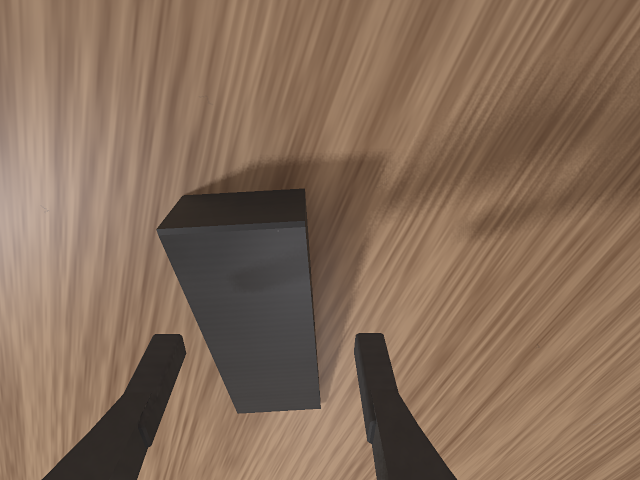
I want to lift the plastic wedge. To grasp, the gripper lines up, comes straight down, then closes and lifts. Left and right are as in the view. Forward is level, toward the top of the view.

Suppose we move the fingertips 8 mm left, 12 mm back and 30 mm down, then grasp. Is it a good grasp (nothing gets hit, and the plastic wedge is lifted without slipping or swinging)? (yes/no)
yes
